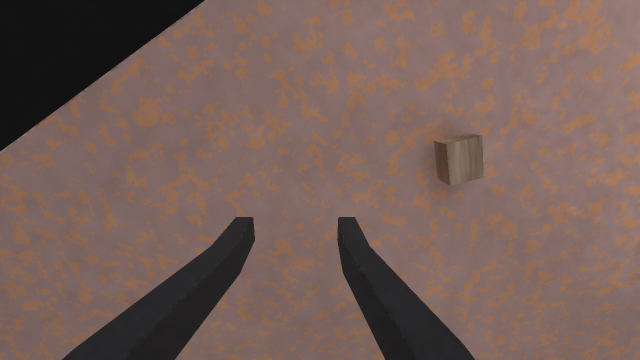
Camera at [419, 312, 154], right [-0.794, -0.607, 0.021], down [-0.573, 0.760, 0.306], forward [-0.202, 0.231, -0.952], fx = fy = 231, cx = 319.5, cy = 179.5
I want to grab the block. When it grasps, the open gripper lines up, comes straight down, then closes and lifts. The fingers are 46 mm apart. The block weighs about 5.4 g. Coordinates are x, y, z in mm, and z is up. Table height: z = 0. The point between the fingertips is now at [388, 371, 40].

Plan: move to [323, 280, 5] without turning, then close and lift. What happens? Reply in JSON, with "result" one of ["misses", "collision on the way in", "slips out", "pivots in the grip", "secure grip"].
{"result": "secure grip"}
